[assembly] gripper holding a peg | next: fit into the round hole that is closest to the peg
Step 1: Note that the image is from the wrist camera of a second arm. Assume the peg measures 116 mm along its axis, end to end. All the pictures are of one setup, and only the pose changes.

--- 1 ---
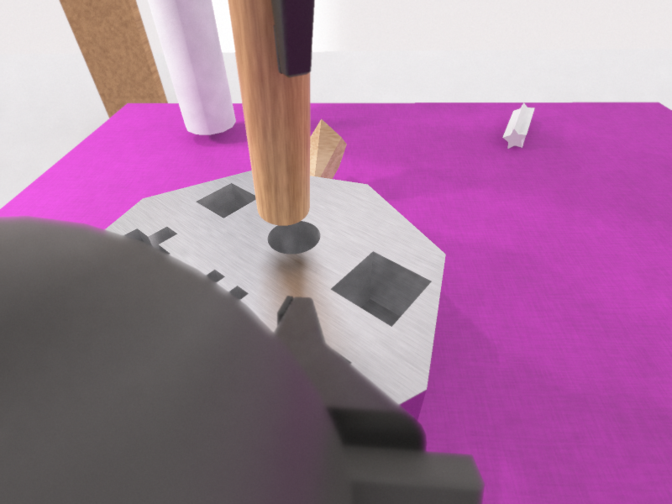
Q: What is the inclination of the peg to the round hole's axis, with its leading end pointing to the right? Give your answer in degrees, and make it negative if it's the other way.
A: -3

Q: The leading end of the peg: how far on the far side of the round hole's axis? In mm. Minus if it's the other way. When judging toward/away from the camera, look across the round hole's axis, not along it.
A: 1.7

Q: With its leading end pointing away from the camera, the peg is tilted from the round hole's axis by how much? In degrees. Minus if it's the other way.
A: 9

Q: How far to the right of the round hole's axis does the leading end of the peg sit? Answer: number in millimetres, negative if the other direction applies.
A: -4.1
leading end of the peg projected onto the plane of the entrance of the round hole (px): (287, 235)

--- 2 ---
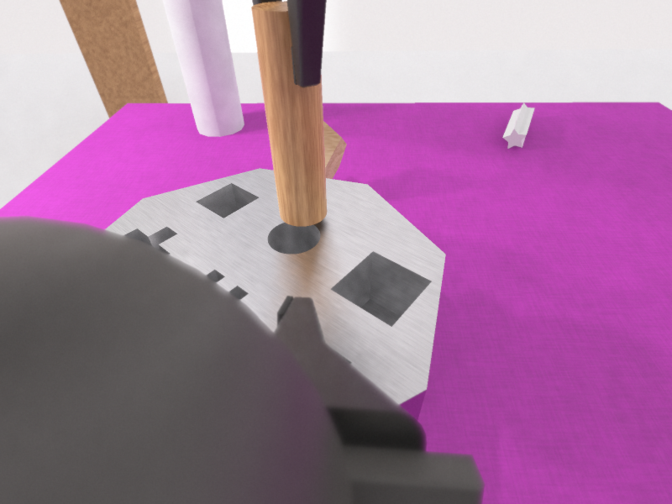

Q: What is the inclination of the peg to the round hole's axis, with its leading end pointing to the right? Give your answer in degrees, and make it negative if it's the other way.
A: 0

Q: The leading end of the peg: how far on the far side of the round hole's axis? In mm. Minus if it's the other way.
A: 17.4

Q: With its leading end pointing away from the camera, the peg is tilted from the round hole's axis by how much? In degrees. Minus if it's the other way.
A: -1

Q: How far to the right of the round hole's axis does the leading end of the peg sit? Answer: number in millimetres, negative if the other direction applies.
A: 7.7
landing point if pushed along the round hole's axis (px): (304, 219)

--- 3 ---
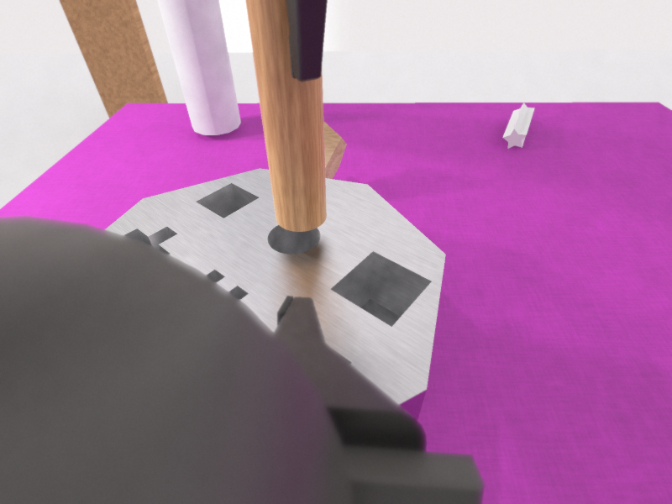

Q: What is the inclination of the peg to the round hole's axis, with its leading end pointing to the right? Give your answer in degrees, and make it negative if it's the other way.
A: -1

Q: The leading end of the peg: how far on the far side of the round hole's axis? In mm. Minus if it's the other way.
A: 2.1

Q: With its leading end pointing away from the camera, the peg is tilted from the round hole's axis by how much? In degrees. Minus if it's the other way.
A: 0

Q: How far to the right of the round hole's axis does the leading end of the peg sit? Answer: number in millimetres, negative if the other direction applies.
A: 5.9
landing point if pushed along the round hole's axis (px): (303, 233)

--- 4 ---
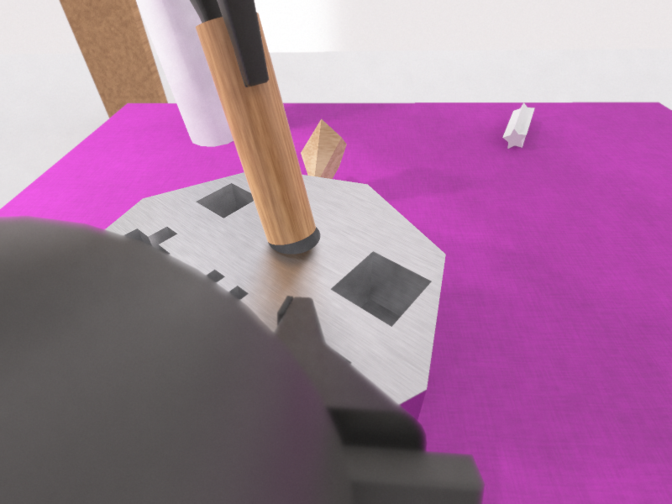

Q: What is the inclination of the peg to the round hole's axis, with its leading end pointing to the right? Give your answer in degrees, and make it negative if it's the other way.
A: 9

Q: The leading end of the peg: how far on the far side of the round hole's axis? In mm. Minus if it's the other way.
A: -2.1

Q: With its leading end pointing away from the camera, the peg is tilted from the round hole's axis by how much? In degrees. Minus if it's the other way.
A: -16

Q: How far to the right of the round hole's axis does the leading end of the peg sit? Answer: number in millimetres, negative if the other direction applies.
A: -1.4
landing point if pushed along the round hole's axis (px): (292, 238)

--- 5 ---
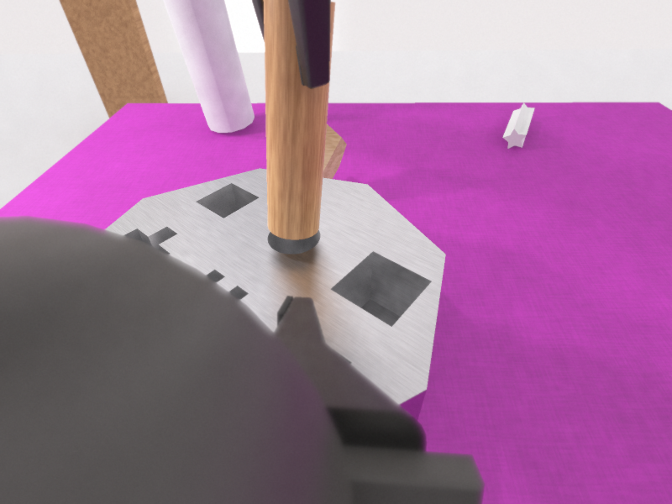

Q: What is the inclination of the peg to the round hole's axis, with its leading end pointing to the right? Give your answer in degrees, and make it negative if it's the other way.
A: -7

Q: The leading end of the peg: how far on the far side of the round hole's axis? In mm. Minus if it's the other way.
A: -3.2

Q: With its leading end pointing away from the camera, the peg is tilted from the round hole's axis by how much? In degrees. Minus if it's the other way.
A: -6

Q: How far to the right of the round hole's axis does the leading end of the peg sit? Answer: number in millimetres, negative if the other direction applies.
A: 0.5
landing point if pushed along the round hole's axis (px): (295, 239)

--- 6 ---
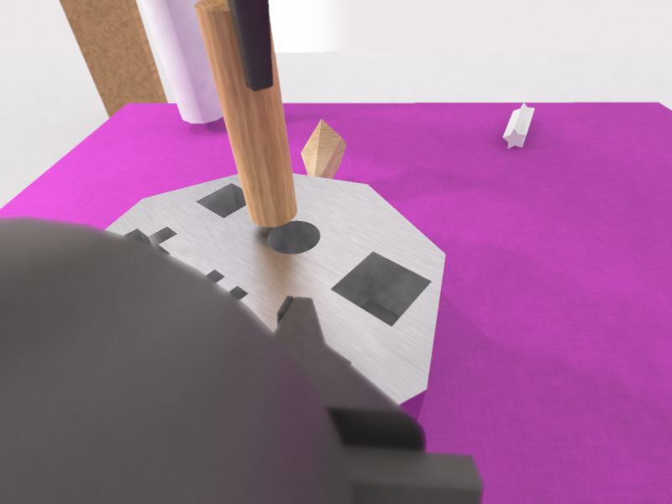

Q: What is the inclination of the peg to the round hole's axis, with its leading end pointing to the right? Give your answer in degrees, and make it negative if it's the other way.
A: 2

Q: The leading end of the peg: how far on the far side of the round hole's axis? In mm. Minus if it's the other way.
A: 16.5

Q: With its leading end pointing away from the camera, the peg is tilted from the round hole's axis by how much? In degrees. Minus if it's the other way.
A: 3

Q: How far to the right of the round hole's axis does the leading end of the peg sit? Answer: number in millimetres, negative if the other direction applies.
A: -10.8
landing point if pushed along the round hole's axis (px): (275, 223)

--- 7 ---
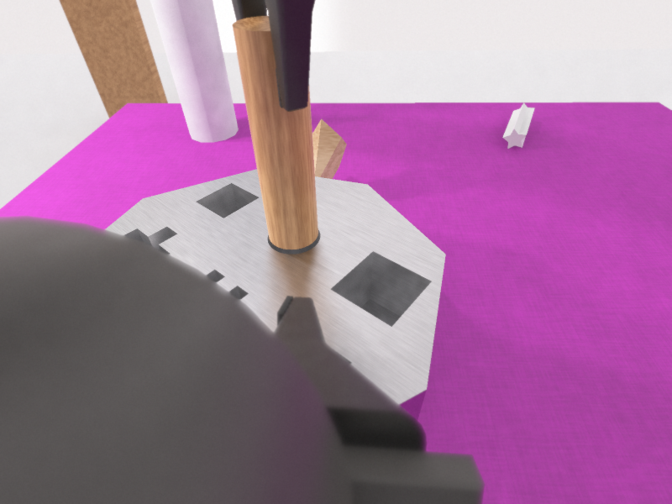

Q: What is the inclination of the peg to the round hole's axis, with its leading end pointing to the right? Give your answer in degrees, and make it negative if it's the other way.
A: 0

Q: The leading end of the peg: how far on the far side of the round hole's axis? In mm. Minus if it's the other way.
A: 0.0

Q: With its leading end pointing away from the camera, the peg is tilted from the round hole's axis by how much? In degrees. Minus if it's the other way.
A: 0

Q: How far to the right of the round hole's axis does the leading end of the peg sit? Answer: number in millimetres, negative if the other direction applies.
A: 0.0
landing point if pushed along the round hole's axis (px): (294, 236)

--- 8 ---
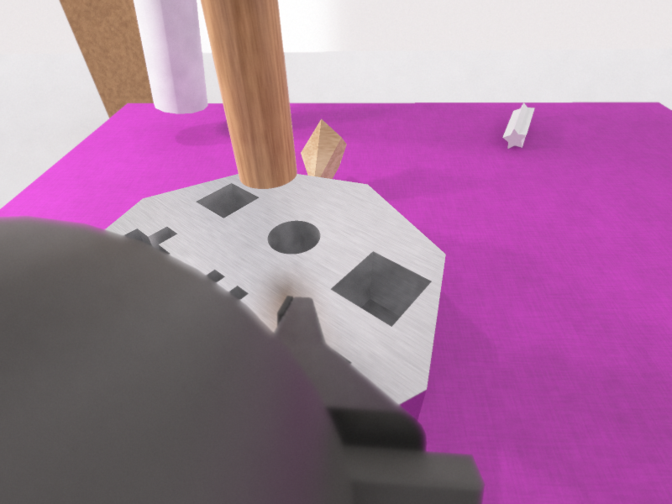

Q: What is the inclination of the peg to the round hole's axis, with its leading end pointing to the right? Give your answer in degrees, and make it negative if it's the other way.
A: 1

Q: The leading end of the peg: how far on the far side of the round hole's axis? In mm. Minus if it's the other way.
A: -2.4

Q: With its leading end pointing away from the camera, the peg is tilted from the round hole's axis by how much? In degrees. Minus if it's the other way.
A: -2

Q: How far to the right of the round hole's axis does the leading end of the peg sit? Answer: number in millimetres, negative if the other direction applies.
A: -9.9
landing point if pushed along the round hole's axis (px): (278, 241)
